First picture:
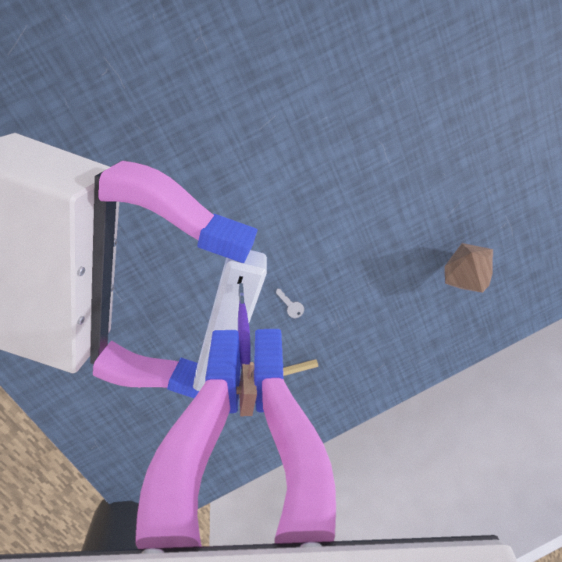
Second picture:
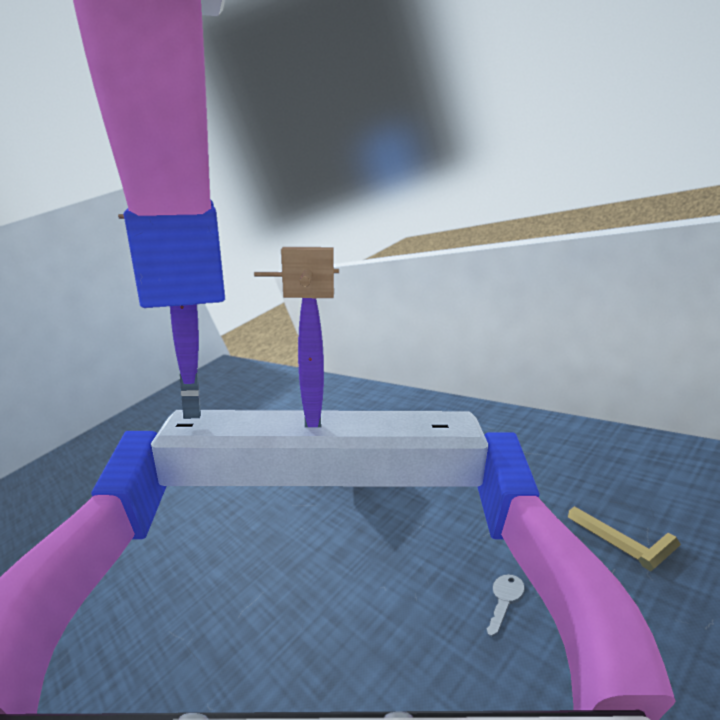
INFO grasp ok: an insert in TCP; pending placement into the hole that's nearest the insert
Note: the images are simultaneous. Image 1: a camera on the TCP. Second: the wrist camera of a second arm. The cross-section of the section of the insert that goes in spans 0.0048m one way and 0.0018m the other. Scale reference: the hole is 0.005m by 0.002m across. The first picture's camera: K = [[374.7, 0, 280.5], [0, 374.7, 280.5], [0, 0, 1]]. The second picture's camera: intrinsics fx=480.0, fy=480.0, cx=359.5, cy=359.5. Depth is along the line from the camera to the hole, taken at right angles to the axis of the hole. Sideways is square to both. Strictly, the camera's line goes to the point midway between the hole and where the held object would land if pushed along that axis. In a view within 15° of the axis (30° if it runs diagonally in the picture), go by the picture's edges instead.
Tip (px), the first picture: (240, 287)
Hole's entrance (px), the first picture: (240, 280)
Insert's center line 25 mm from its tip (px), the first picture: (243, 324)
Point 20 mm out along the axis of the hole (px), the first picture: (237, 307)
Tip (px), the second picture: (192, 417)
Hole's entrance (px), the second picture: (184, 425)
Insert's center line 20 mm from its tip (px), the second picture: (187, 353)
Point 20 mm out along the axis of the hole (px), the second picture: (175, 364)
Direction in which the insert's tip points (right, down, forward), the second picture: [-0.04, 0.95, 0.31]
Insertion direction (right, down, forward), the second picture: [-0.01, 0.91, 0.41]
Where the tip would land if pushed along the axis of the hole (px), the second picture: (193, 423)
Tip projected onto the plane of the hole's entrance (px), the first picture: (240, 284)

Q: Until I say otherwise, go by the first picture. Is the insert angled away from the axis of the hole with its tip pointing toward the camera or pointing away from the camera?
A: Toward

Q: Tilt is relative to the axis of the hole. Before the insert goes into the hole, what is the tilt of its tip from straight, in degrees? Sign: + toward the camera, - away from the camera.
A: +2°

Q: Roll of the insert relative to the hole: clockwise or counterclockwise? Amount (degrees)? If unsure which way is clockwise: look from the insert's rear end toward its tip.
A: 8 degrees counterclockwise

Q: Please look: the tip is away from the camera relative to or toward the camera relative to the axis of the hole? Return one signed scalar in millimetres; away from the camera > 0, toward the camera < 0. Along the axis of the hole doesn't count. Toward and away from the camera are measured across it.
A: 2.4

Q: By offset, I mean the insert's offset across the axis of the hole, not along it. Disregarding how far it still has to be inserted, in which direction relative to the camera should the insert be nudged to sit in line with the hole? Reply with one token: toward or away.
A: toward

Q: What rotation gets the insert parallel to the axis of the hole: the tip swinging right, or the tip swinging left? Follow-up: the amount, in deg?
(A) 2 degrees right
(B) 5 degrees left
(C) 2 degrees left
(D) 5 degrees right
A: D

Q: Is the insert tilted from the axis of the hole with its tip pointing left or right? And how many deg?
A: 5 degrees left

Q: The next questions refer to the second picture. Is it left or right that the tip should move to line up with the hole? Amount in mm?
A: 2.4 mm left

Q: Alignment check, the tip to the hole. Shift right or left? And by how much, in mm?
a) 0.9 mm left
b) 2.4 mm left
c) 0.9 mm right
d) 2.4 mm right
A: b
